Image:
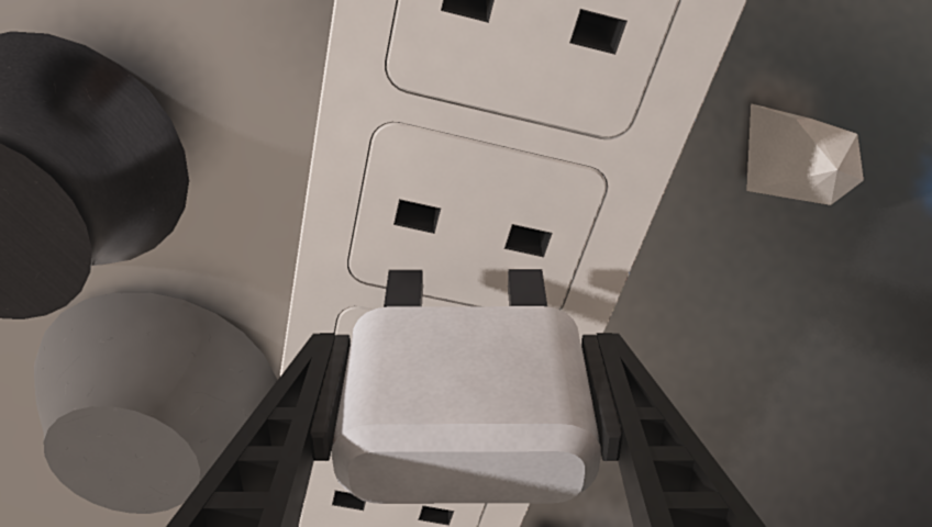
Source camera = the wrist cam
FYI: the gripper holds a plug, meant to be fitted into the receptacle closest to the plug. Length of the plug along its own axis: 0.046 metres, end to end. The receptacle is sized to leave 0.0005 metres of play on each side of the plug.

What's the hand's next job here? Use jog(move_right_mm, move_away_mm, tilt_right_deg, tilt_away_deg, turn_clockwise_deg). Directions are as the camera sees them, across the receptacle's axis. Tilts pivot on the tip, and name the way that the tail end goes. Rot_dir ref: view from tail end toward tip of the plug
jog(1.2, -5.1, -1, -3, 14)
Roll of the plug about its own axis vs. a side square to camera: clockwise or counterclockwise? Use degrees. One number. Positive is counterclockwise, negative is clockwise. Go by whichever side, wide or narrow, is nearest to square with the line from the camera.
0
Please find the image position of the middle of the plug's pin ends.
(465, 276)
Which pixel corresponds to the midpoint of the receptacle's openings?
(473, 228)
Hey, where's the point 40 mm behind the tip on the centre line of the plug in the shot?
(466, 442)
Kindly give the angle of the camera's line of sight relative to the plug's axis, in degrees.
36°
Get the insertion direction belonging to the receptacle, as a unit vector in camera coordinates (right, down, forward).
[0.02, -0.54, 0.84]
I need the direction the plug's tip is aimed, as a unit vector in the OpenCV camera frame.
[0.00, -0.58, 0.81]
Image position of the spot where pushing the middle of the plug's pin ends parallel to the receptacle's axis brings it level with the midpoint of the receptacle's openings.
(466, 251)
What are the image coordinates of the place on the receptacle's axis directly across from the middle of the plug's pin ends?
(472, 253)
